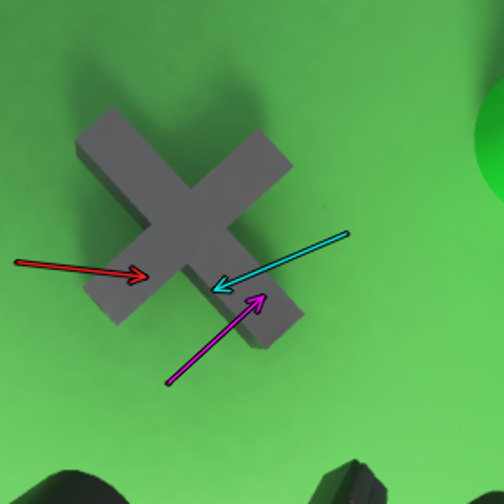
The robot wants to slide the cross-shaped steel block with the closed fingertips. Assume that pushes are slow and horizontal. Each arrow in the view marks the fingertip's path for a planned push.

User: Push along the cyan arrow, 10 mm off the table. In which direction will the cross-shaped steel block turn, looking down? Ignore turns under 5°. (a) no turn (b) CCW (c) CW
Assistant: c
